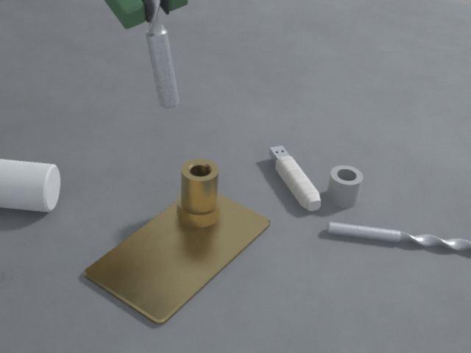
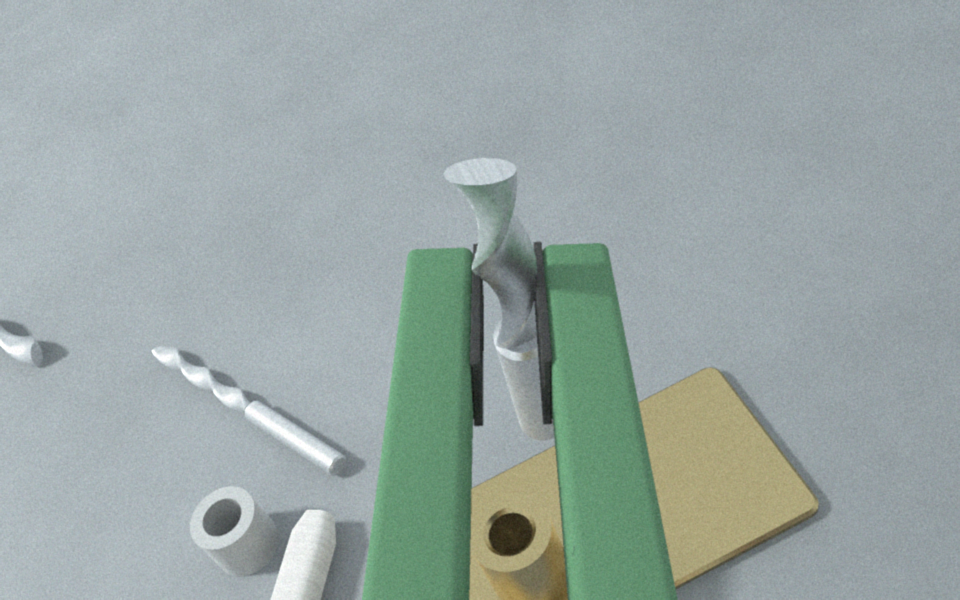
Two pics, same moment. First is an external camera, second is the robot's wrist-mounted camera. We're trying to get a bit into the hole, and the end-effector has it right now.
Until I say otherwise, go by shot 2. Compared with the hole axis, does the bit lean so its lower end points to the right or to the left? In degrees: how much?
left, 2°

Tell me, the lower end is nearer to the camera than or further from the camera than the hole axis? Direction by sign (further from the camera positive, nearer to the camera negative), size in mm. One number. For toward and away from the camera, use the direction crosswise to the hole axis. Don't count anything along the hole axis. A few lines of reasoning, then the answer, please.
Shot 2: lower end at (543, 419), hole at (509, 531)
Shot 1: lower end at (169, 104), hole at (200, 169)
Let g be the gap along the axis, d the offset away from shot 2's camera, and s the offset to the right in shot 2
s ≈ 15.2 mm
In shot 2 it looks 14.6 mm out along the axis: 0.5 g + 0.86 d - 0.06 s = 14.6
In shot 1 it looks 27.9 mm out along the axis: 0.8 g - 0.39 d - 0.45 s = 27.9
Solving: g = 40.7 mm, d = -5.6 mm
Final answer: -5.6

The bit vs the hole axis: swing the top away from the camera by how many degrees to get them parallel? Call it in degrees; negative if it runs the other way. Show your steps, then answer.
If it were straight, the bit would be seen about 35° from end-on
It's seen about 24° from end-on
Its top leans 35 - 24 = 11° nearer to the camera, so its lower end points further from the camera
Final answer: 11

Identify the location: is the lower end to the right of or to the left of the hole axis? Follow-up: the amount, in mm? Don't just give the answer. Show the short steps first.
Lower end at (543, 419), hole at (509, 531)
Gap along the axis ≈ 40.5 mm
Pushed straight in, it lands at (584, 523)
Its miss has a component of 71.9 px to the right
Scale that way ≈ 4.74 px/mm
Offset = 71.9 / 4.74 = 15.2 mm
Final answer: right, 15.2 mm
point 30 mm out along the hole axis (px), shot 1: (201, 116)
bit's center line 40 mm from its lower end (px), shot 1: (153, 15)
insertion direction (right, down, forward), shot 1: [-0.06, 0.80, 0.60]
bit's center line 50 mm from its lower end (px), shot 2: (507, 277)
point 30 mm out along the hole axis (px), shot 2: (472, 460)
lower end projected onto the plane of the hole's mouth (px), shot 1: (169, 178)
